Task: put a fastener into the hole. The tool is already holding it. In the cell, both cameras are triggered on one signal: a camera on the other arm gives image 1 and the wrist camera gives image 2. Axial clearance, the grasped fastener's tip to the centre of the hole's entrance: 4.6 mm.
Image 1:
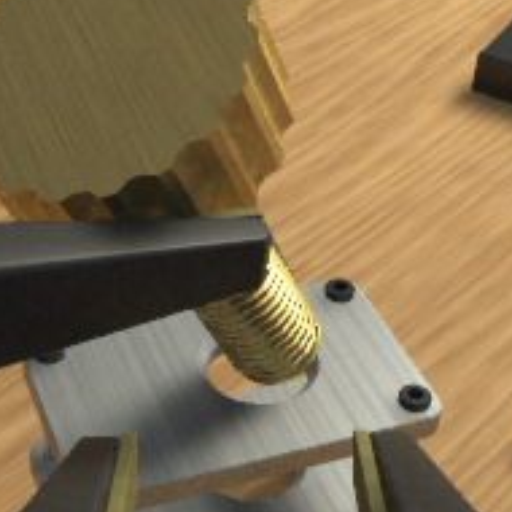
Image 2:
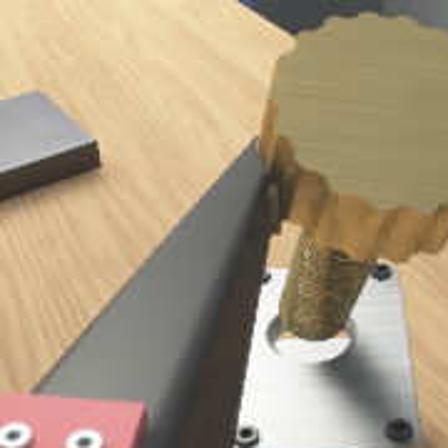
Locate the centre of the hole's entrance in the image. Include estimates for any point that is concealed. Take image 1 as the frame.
(258, 361)
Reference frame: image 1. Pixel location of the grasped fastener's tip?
(275, 343)
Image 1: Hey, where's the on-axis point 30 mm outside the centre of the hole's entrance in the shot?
(267, 245)
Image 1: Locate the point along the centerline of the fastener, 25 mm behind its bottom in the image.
(240, 286)
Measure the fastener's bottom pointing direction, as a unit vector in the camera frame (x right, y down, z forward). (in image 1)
[0.29, 0.45, 0.85]
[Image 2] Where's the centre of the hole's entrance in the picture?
(311, 331)
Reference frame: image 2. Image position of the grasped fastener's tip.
(312, 311)
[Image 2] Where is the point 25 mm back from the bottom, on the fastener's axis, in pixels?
(328, 271)
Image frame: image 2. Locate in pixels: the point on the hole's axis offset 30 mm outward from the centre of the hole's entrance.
(304, 243)
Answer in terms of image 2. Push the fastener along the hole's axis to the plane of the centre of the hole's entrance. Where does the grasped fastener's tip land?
(313, 324)
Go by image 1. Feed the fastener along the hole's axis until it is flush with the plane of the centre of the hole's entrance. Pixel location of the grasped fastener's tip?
(274, 360)
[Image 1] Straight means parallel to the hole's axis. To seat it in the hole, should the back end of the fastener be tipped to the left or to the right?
right
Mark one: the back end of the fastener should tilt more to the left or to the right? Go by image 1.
right
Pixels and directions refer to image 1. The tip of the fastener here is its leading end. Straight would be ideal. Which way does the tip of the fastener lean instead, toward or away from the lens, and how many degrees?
Away from the lens, 24°
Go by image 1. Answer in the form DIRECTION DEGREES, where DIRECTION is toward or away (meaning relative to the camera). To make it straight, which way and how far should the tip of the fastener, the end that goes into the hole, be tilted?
toward 24
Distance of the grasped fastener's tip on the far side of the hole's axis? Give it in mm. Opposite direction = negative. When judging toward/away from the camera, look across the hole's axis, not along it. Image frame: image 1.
0.8
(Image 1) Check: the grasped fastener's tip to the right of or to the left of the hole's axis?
right
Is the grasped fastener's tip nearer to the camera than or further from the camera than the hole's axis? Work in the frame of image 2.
further
